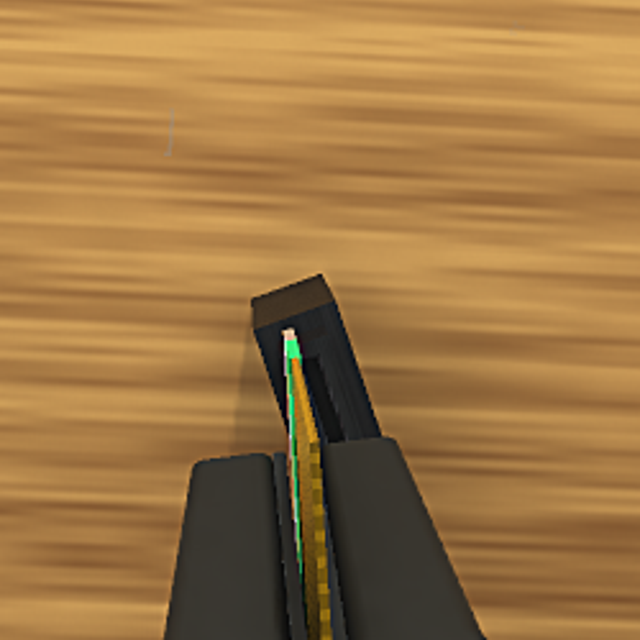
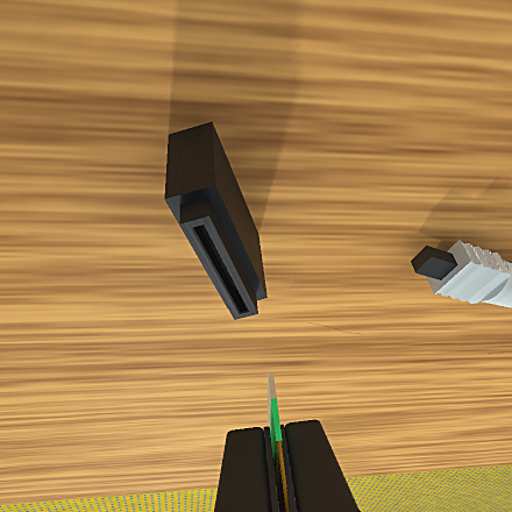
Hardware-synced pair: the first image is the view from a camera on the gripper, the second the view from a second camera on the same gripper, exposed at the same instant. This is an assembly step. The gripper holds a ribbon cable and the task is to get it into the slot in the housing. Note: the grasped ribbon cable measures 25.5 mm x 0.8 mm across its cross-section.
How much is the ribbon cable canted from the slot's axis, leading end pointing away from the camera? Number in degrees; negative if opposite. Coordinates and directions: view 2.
0
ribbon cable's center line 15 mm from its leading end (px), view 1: (311, 577)
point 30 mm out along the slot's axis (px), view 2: (232, 432)
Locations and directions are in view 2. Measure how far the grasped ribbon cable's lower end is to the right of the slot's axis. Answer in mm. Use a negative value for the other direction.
6.0
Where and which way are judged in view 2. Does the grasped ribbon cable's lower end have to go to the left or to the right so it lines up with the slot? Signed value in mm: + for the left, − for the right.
6.0
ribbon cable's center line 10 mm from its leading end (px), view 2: (277, 474)
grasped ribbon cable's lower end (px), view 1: (298, 495)
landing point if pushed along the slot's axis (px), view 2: (256, 296)
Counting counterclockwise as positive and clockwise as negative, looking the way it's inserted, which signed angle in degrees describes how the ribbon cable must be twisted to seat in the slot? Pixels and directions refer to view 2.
15°
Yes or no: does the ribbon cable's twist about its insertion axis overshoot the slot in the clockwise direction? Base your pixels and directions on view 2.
Yes
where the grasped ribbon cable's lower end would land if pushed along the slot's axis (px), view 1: (285, 412)
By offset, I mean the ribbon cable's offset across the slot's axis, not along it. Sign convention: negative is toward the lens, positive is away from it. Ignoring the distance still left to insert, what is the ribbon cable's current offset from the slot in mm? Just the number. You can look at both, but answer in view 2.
7.9
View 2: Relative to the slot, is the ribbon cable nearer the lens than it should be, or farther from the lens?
Farther
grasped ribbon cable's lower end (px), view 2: (269, 411)
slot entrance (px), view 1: (352, 487)
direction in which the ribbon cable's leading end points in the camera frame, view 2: [-0.11, -0.71, 0.70]
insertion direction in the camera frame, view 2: [-0.11, -0.71, 0.70]
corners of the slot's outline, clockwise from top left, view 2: (193, 228), (202, 226), (247, 311), (240, 313)
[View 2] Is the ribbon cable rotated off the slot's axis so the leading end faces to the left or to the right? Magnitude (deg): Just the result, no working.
0 degrees
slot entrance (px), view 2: (223, 274)
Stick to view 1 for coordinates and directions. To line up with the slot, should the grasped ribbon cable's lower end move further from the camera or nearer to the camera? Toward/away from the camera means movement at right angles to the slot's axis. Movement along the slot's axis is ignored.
further
